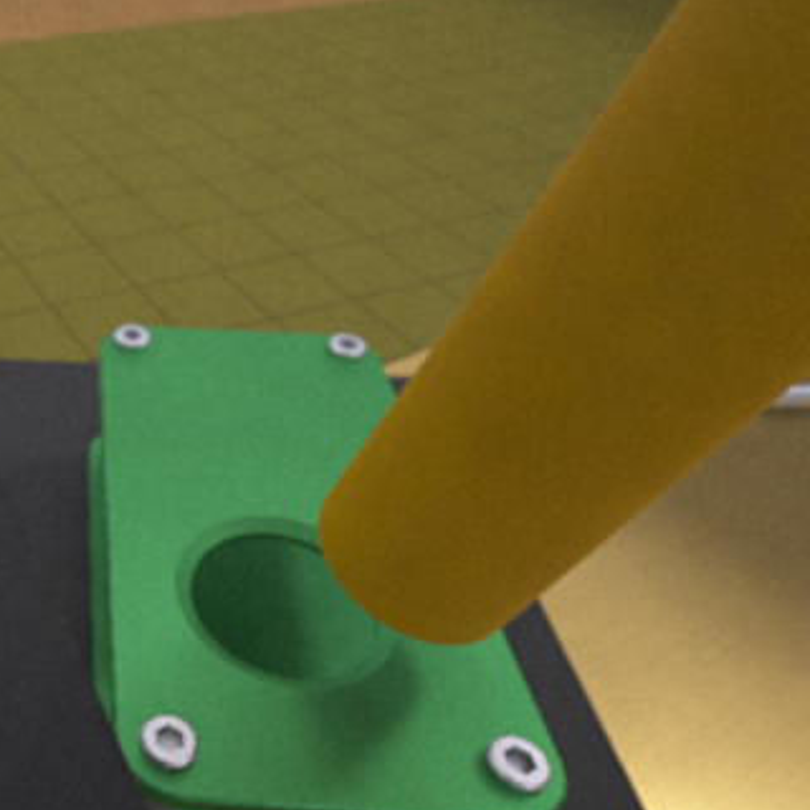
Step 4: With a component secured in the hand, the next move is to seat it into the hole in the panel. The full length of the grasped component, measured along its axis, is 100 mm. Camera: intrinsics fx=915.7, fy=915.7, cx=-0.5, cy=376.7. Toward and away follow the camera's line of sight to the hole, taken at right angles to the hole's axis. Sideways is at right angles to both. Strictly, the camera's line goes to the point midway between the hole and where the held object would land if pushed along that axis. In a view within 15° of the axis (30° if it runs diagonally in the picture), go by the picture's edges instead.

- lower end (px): (414, 552)
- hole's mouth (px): (284, 594)
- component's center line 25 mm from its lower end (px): (546, 410)
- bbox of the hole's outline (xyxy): [191, 526, 379, 673]
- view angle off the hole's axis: 42 deg
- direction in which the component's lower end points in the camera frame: [-0.13, 0.65, 0.75]
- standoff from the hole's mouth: 13 mm
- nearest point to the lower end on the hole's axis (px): (307, 517)
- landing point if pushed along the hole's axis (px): (382, 629)
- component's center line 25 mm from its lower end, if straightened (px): (490, 370)
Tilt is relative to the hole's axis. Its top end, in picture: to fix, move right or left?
left
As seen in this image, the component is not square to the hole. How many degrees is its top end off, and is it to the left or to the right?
12 degrees, to the right
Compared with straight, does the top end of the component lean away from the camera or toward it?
toward
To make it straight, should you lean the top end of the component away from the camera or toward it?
away
